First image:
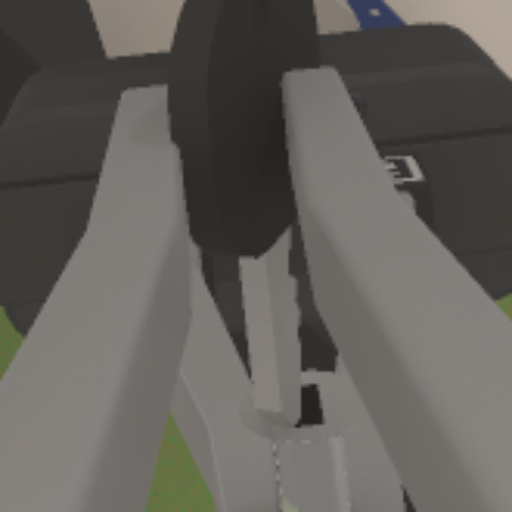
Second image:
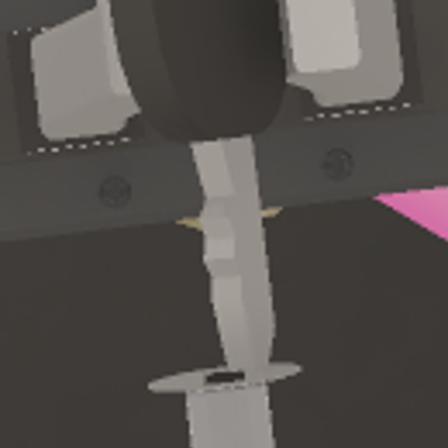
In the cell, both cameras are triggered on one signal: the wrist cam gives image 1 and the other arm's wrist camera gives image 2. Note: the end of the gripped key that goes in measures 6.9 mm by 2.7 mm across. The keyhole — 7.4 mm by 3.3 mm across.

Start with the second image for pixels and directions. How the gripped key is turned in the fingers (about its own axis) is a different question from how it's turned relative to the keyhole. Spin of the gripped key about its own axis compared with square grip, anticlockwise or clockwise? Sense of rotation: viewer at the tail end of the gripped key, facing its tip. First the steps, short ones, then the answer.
Across its tip, its midline runs from (233, 369) to (263, 368)
Square in the fingers, that would run from (232, 370) to (264, 366)
So it's rolled about 26° clockwise
Answer: Clockwise
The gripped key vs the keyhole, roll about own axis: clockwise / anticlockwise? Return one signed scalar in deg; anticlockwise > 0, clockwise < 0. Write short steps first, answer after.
Across its tip, its midline runs from (233, 369) to (263, 368)
Matched to the keyhole, that would run from (232, 370) to (264, 366)
So it's rolled about 26° clockwise
Answer: -26
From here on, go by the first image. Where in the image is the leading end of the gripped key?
(284, 419)
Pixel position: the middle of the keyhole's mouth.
(304, 405)
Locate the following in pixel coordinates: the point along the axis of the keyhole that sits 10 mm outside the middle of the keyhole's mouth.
(294, 311)
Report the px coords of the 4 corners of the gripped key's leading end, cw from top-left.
(275, 412), (301, 415), (293, 427), (267, 423)
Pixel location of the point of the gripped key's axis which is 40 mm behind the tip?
(243, 22)
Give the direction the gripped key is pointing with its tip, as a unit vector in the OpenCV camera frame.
[0.10, 0.98, 0.19]
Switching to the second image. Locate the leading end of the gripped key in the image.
(248, 368)
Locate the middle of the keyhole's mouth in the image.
(224, 377)
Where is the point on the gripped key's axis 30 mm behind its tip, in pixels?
(204, 14)
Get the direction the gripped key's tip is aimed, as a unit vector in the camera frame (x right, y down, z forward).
[0.12, 0.99, 0.02]
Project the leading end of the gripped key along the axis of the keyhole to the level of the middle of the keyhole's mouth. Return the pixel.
(248, 370)
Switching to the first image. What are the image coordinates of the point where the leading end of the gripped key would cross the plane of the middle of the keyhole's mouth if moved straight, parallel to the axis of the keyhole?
(284, 421)
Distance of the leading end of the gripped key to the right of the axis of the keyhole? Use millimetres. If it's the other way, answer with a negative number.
-2.0
